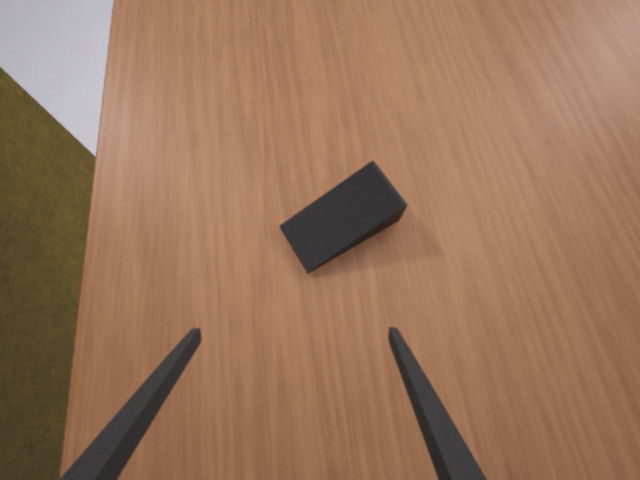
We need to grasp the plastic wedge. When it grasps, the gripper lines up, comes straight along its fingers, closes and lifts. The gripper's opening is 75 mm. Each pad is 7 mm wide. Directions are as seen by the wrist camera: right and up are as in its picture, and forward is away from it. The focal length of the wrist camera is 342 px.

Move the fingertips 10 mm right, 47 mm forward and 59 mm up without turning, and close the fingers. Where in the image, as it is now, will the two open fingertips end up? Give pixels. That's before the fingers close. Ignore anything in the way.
[250, 199] and [389, 198]

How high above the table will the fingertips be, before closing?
28 mm

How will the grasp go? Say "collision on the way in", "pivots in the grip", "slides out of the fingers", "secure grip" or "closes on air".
closes on air
